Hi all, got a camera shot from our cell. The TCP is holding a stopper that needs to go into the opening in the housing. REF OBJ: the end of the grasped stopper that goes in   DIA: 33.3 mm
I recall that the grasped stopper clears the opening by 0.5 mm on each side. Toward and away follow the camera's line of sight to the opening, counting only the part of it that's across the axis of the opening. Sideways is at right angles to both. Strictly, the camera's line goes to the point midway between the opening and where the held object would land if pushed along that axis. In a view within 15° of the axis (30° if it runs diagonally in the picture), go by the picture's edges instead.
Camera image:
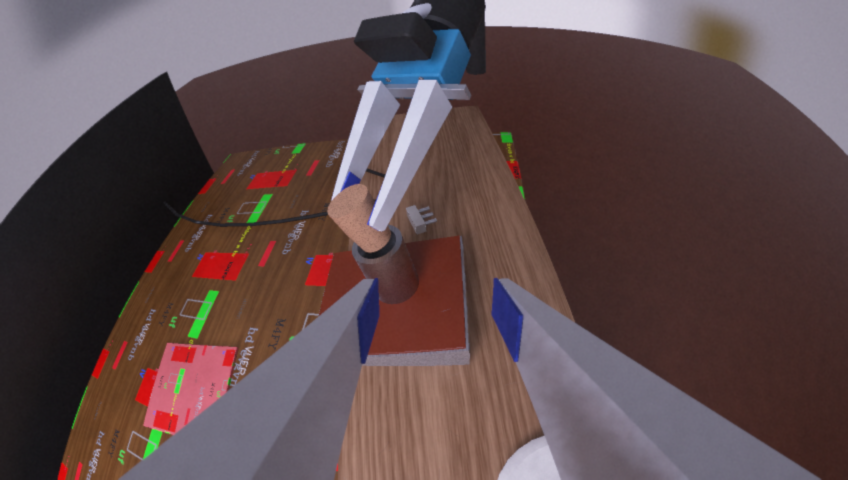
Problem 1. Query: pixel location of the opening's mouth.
[376, 243]
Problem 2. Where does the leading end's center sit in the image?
[376, 239]
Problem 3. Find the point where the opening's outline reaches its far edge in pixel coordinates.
[370, 231]
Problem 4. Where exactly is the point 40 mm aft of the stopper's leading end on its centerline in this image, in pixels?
[351, 205]
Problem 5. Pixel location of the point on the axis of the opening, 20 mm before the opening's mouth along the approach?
[368, 226]
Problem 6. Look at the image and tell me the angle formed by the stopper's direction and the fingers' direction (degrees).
69°
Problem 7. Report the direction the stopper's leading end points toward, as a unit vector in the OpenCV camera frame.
[0.39, 0.63, 0.67]
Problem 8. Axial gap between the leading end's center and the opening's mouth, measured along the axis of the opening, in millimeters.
4 mm
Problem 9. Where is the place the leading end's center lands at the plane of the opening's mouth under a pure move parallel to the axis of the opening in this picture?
[377, 242]
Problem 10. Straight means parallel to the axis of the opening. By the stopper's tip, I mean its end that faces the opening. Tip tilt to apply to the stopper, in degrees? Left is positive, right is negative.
+9°
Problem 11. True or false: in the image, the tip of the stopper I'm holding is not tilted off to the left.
True
